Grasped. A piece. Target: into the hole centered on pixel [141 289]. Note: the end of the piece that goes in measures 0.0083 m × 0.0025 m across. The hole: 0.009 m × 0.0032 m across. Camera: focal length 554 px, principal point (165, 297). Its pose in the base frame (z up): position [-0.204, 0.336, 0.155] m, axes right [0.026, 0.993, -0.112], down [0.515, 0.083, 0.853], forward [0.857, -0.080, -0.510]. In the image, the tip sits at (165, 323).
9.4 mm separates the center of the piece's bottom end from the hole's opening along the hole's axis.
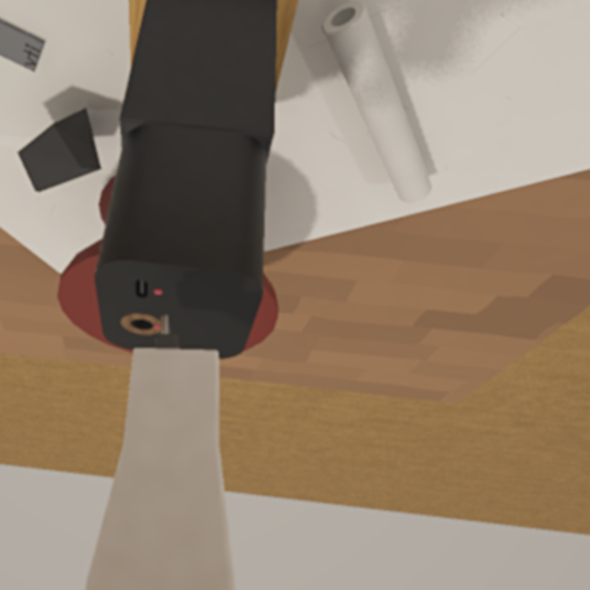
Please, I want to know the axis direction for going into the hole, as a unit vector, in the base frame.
[0.00, 0.00, -1.00]
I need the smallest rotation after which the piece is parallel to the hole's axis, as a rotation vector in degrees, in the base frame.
[9, 5, 0]
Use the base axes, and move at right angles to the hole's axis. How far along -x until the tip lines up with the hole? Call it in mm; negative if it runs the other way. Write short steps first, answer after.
Move right ≈ -7.5 mm, along [0.11, 0.99, 0.00]
Move to the far side ≈ 0.4 mm, along [0.99, -0.11, 0.00]
x: -7.5 × 0.11 + 0.4 × 0.99 = -0.4 mm
Answer: 0.4
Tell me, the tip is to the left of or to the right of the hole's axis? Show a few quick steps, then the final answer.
Tip at (165, 323), hole at (141, 289)
Gap along the axis ≈ 9.4 mm
Pushed straight in, it lands at (169, 292)
Its miss has a component of 28.6 px right
Scale that way ≈ 3.8 px/mm
Offset = 28.6 / 3.8 = 7.5 mm
Answer: Right
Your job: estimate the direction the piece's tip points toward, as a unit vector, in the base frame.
[0.08, -0.16, -0.98]
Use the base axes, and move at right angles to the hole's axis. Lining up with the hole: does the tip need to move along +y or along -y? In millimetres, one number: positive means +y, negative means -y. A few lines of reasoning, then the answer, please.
Move right ≈ -7.5 mm, along [0.11, 0.99, 0.00]
Move to the far side ≈ 0.4 mm, along [0.99, -0.11, 0.00]
y: -7.5 × 0.99 + 0.4 × -0.11 = -7.5 mm
Answer: -7.5
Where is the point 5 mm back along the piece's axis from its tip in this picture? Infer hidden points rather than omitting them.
(166, 340)
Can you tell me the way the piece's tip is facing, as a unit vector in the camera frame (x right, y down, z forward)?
[-0.05, -0.81, 0.59]
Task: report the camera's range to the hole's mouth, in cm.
14.6 cm
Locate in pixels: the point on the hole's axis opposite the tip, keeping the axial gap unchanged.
(136, 320)
